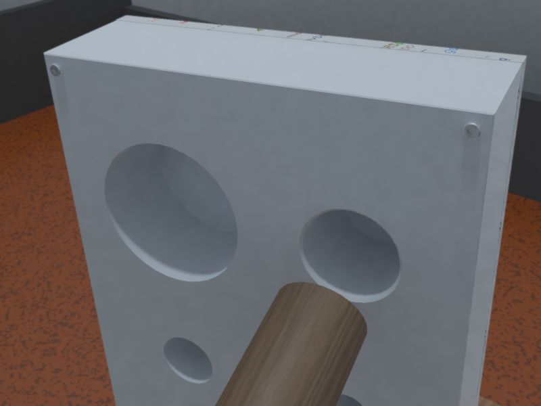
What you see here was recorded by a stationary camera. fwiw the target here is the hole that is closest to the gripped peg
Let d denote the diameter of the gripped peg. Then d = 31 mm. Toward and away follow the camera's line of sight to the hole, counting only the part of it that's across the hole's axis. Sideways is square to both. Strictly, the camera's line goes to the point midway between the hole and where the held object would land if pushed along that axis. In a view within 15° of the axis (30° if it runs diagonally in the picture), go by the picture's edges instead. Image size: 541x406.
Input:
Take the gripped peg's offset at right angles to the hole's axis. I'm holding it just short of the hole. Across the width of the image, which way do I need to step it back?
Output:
To the left.
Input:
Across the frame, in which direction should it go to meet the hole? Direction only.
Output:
left
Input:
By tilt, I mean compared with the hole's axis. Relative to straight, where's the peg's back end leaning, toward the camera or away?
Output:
It's leaning away from the camera.
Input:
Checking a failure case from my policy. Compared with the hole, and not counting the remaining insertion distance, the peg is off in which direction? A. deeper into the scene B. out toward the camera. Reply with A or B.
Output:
A
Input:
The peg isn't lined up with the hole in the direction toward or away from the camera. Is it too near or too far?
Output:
Too far
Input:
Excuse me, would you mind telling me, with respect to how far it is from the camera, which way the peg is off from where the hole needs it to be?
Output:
Too far from the camera
